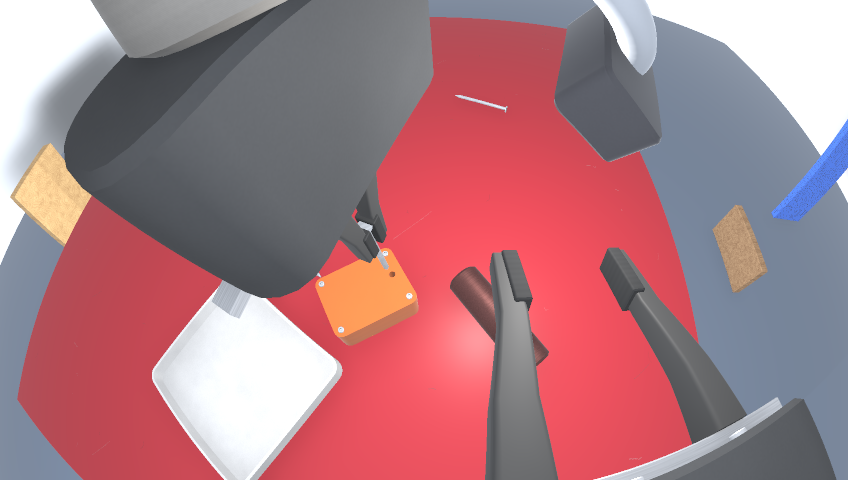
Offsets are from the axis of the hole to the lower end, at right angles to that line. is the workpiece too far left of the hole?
yes
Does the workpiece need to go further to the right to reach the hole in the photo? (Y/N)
Y
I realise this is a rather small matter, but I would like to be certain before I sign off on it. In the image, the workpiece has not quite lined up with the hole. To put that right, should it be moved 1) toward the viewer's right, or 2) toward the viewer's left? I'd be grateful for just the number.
1
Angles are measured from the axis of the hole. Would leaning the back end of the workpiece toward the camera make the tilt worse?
Yes
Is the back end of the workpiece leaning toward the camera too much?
Yes
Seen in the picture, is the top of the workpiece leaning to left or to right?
left
